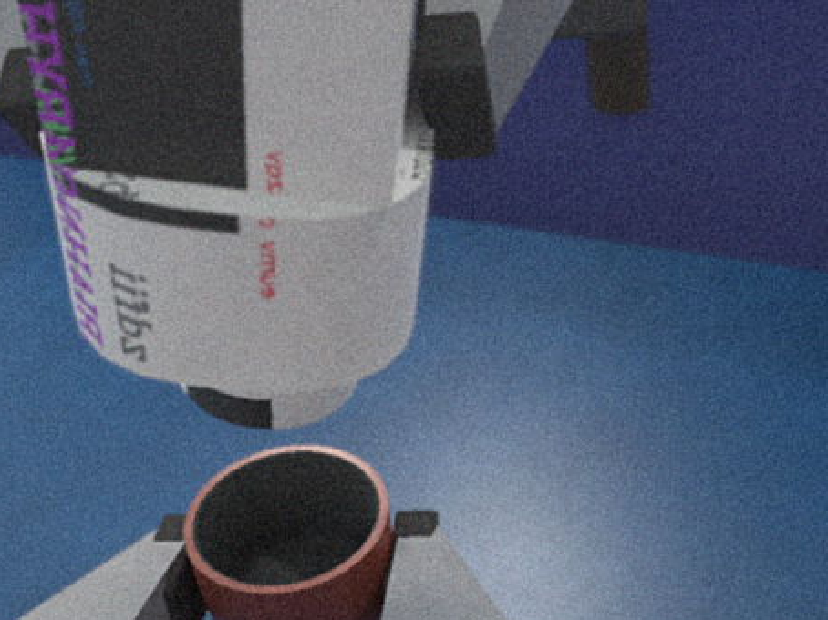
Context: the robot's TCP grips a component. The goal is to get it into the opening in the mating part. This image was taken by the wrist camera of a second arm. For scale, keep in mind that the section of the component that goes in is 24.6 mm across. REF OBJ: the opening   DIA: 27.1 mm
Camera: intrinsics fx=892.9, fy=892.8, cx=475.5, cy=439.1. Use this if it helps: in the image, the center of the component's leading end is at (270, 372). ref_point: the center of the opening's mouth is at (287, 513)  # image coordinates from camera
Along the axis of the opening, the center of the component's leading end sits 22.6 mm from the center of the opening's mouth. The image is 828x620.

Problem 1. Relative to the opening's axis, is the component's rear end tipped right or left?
right

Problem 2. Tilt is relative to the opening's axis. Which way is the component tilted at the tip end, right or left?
Left

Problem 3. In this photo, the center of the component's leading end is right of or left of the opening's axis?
right

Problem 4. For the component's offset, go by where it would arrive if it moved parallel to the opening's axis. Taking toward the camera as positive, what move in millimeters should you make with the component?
5 mm

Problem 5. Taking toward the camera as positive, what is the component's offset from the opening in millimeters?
-5 mm

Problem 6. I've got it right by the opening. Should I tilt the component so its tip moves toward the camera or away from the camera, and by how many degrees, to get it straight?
Tip toward the camera, 4°

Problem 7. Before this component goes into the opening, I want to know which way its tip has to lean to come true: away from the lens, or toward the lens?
Toward the lens

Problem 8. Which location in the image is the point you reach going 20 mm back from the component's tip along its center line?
(268, 246)

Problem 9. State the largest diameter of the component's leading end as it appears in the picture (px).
172

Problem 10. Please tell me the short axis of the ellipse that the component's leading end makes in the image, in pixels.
106

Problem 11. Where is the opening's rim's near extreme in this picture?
(302, 579)

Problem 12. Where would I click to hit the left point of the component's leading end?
(182, 380)

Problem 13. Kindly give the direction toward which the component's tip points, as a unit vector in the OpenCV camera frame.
[-0.14, 0.73, 0.67]

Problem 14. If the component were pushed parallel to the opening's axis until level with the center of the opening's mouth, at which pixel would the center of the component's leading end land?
(297, 488)

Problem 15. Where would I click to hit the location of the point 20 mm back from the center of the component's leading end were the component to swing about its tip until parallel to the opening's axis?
(241, 243)
